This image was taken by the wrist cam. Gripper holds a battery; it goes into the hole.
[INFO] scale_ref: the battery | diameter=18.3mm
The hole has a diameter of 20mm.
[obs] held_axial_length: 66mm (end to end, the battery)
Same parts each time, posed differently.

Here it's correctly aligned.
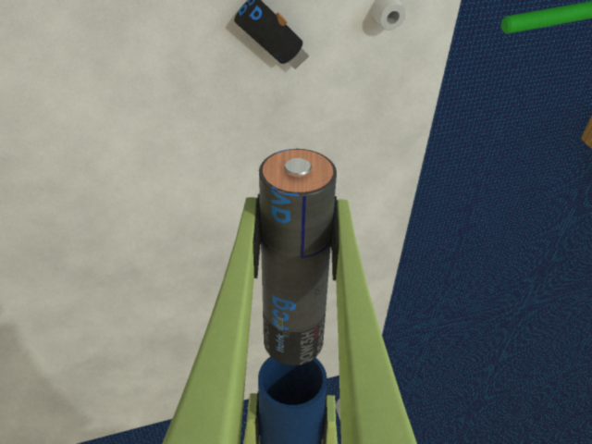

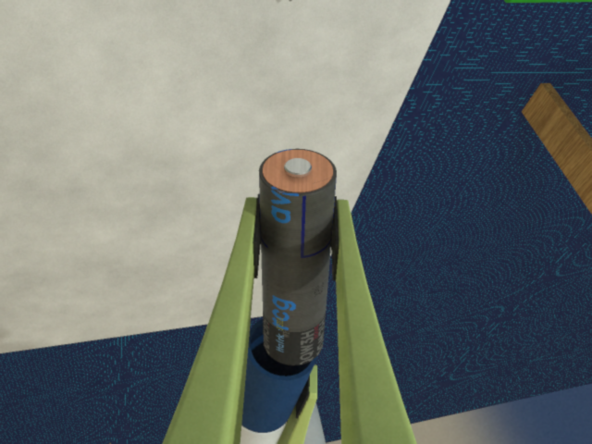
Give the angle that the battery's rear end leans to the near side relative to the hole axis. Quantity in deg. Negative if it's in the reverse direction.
-3.0

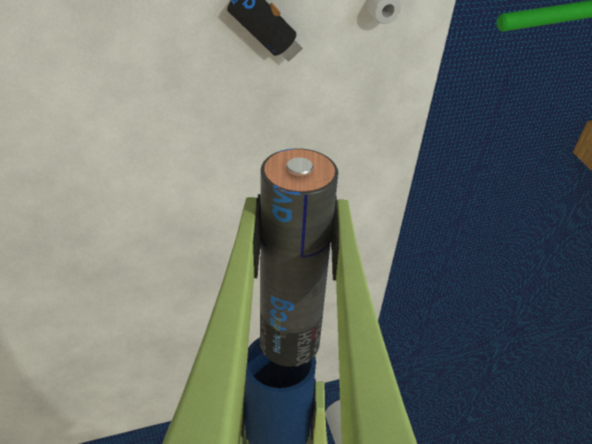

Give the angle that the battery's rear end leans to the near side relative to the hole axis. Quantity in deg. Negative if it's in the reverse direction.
+0.6
